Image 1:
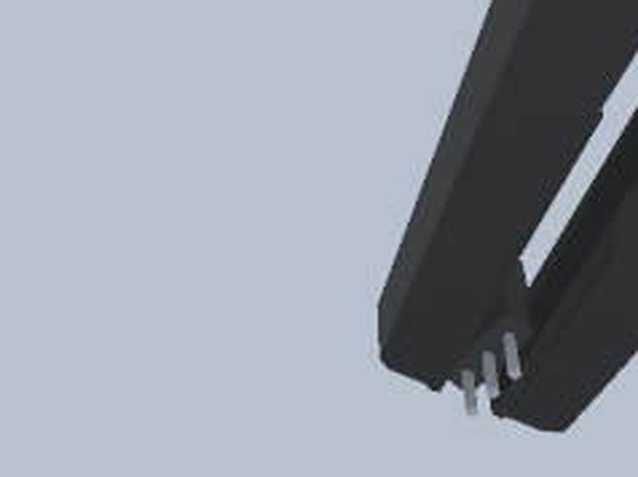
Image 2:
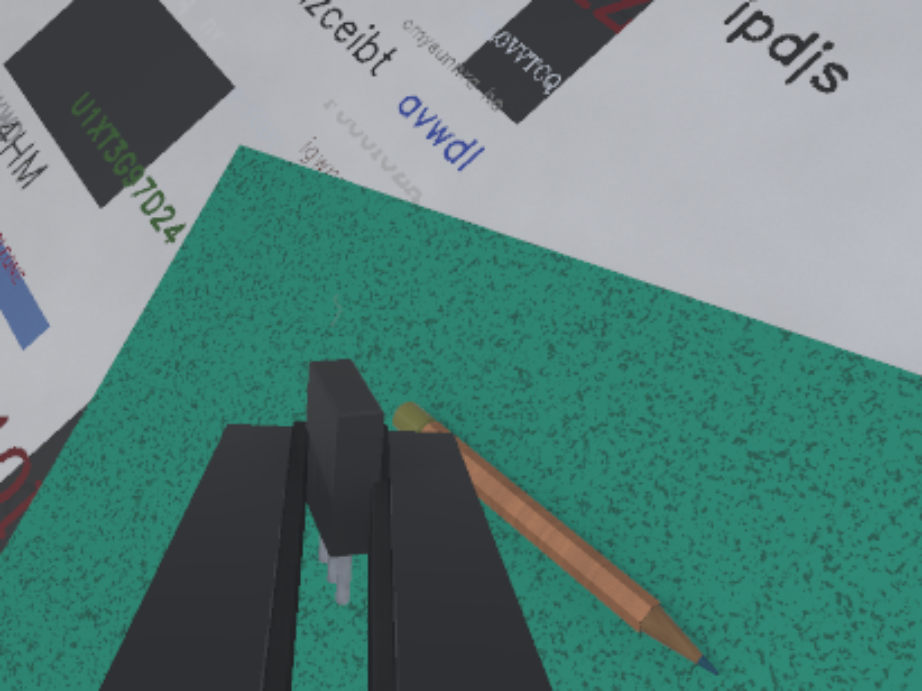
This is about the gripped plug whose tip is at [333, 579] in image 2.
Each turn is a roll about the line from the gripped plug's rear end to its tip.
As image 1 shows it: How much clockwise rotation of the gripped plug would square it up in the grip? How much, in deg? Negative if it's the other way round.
-15.9

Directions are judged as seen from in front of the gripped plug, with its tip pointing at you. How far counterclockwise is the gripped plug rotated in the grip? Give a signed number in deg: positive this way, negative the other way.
-15.9

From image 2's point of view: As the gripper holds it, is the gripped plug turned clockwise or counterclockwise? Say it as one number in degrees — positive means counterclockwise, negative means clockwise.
15.9

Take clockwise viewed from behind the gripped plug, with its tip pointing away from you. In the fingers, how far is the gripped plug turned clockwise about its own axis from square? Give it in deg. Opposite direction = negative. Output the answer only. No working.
-15.9
